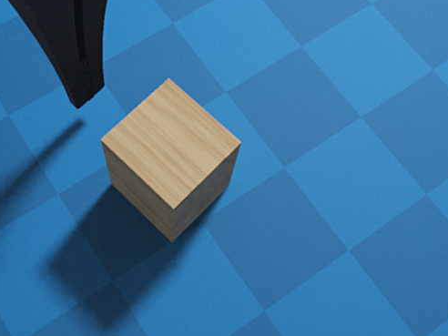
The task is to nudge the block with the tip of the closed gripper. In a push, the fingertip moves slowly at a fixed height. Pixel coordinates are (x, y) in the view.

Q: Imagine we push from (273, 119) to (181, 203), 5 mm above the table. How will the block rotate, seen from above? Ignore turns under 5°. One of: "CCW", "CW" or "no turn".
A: CW
